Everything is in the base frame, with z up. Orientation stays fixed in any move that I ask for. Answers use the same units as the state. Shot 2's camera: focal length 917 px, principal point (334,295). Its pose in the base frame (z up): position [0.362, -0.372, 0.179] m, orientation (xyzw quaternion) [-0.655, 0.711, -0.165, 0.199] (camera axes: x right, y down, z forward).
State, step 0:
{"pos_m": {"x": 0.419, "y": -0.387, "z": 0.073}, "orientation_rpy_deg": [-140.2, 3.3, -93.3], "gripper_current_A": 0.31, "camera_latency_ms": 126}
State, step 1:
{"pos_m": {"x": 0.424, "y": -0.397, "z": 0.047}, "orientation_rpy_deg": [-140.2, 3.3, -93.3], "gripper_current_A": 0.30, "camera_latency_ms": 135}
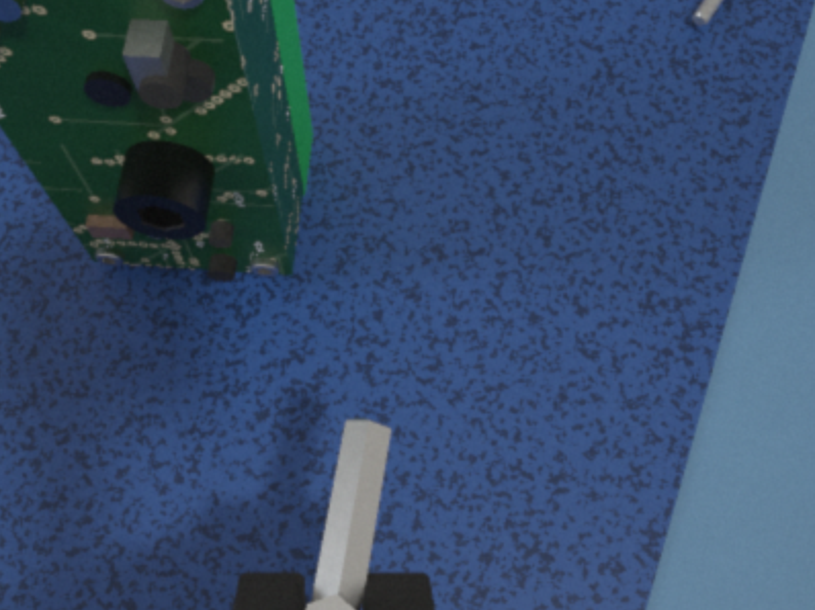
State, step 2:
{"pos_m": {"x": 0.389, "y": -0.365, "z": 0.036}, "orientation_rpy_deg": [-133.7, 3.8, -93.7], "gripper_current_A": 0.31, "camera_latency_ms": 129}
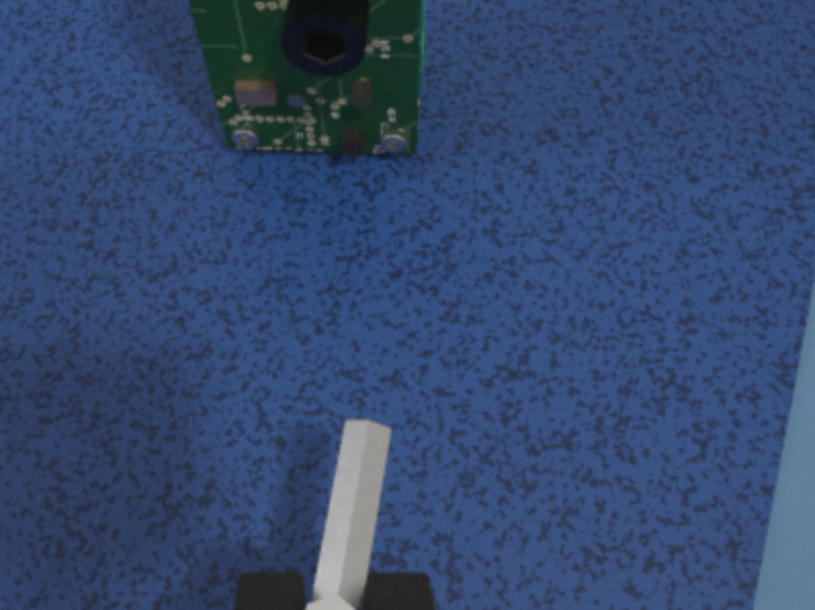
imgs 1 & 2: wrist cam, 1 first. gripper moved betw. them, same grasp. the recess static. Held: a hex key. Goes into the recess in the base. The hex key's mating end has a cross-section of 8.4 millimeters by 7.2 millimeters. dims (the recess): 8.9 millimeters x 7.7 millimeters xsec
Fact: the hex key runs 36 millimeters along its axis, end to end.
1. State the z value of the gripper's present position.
0.036 m
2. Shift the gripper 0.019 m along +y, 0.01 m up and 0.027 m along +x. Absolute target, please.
{"x": 0.416, "y": -0.346, "z": 0.046}
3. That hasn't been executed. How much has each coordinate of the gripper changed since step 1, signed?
{"x": -0.035, "y": 0.032, "z": -0.011}
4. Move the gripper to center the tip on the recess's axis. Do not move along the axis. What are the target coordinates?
{"x": 0.391, "y": -0.351, "z": 0.044}
